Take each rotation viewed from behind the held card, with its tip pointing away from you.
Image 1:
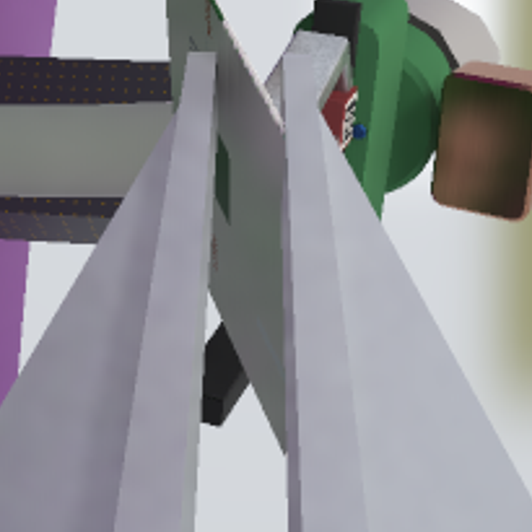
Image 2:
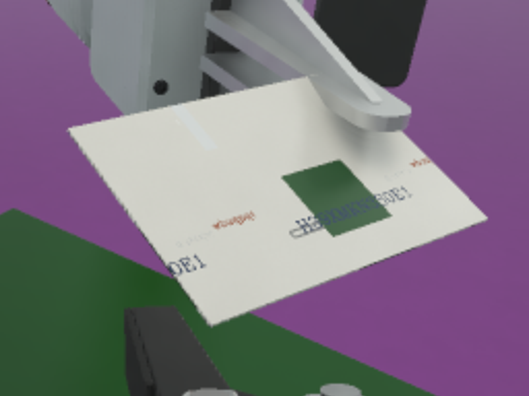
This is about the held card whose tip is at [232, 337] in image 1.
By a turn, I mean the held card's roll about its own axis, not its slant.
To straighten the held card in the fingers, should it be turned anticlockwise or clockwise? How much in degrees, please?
clockwise, 23 degrees

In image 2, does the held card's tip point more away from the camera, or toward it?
toward
